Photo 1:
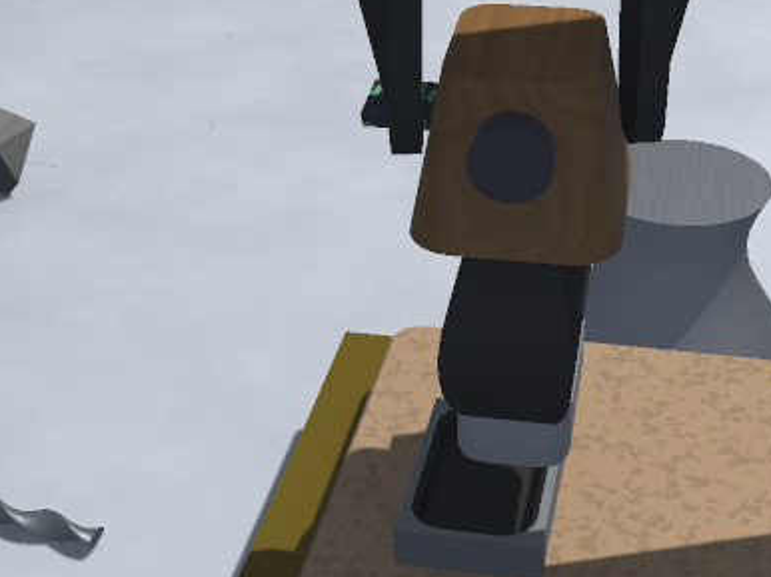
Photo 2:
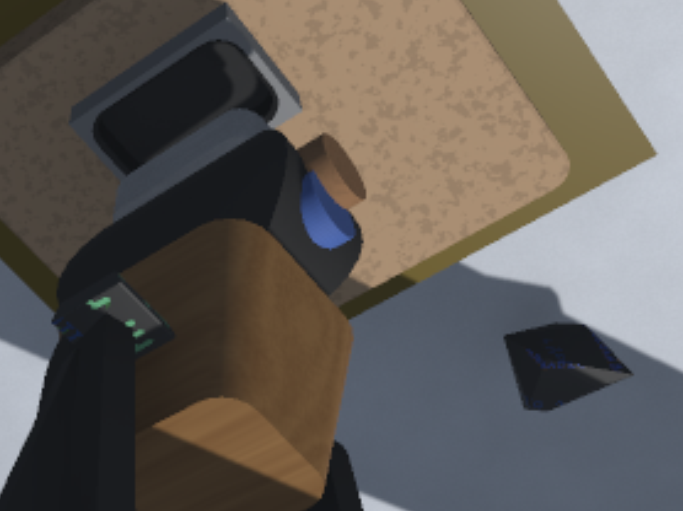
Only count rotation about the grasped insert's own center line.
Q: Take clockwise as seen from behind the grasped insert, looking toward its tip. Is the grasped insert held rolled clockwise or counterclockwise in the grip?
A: clockwise
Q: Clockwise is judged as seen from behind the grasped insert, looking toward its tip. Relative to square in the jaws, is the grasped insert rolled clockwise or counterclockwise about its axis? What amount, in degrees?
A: 15° clockwise
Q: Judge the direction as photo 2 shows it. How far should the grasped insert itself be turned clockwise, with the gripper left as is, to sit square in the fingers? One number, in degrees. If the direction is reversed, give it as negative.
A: -15
